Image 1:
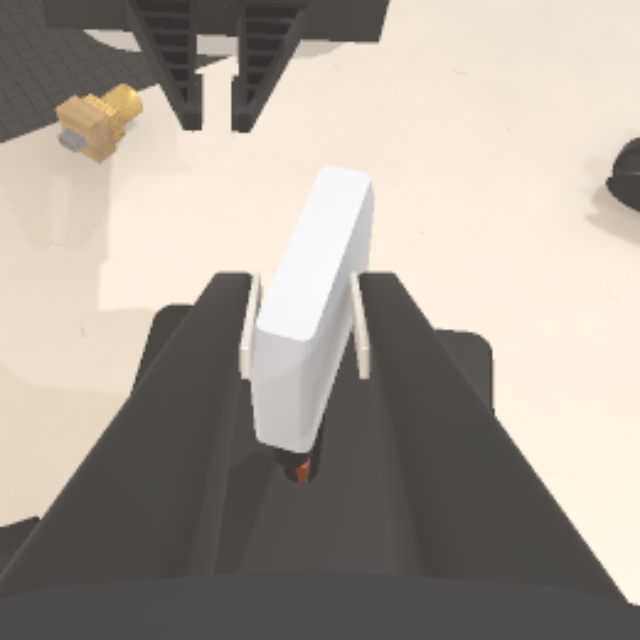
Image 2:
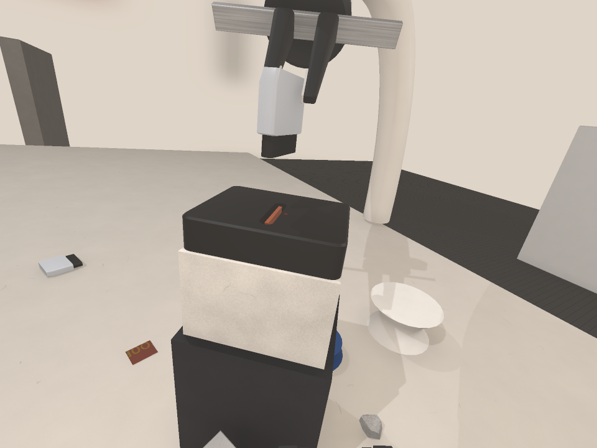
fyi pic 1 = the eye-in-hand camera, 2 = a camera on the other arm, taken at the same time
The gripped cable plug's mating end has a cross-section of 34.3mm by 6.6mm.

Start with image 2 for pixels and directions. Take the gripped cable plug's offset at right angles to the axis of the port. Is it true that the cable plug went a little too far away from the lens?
Yes
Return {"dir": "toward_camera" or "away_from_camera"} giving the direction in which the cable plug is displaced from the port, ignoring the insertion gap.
{"dir": "away_from_camera"}
